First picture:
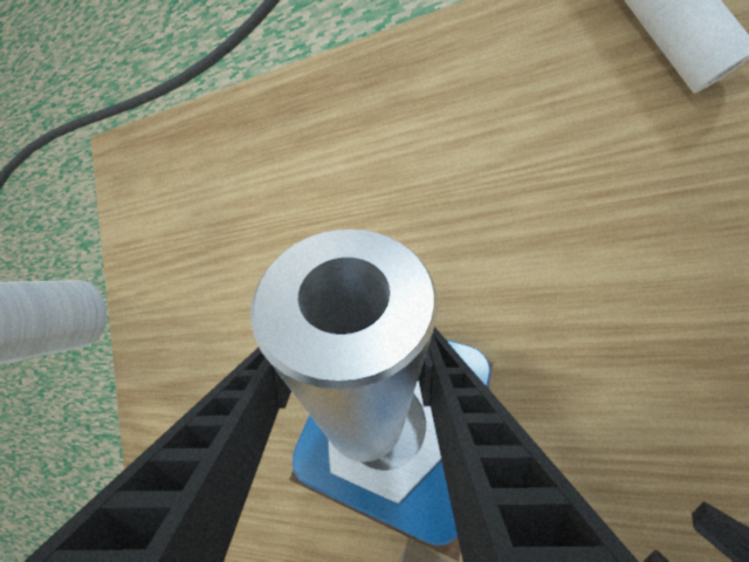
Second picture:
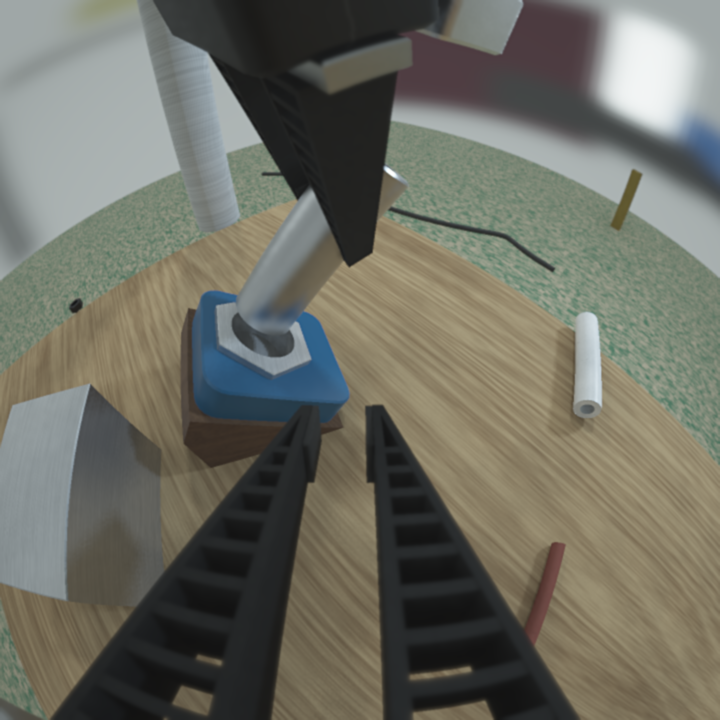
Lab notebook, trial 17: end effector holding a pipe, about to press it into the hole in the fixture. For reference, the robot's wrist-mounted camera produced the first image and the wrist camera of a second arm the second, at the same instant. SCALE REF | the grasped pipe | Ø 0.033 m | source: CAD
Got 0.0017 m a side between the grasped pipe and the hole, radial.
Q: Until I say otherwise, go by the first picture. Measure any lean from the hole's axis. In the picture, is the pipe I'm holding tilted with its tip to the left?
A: Yes
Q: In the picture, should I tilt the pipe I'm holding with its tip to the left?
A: No
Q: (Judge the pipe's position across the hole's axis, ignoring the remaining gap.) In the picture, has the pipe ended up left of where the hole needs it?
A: Yes
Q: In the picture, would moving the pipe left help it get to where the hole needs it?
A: No
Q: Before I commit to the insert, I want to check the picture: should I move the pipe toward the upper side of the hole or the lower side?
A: Move it toward the lower side in the picture.
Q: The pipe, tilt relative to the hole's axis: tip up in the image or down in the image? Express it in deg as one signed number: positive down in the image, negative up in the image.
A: 1.6
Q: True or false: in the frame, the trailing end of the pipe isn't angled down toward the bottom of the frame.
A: True
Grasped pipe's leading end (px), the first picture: (364,416)
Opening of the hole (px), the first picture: (384,422)
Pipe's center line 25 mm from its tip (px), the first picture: (361,400)
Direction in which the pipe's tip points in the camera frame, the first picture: [0.01, 0.58, 0.81]
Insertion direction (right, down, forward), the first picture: [0.12, 0.56, 0.82]
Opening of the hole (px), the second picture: (263,331)
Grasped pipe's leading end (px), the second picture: (264,311)
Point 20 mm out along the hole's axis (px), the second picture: (279,302)
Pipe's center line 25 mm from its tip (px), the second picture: (288,276)
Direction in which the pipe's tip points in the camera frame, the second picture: [-0.62, 0.59, 0.52]
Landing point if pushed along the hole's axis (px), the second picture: (258,322)
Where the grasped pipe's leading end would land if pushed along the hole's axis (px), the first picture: (367,420)
